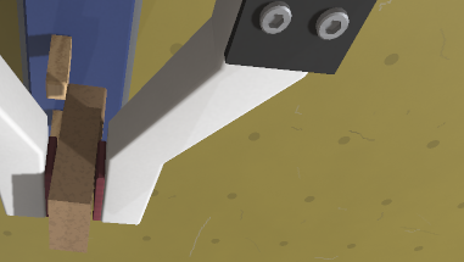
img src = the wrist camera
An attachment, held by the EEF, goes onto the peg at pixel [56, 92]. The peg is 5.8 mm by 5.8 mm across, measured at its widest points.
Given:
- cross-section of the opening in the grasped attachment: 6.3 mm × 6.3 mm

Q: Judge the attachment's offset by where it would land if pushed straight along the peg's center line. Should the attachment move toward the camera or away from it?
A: away
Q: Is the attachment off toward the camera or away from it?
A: toward
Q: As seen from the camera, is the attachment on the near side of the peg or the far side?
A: near
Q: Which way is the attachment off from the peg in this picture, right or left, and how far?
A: Right, 8.2 mm
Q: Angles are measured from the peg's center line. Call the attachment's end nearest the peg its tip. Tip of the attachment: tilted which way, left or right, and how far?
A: 3° to the right
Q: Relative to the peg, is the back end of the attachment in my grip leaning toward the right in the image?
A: No
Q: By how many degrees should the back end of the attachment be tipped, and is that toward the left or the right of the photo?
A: 3°, toward the right.
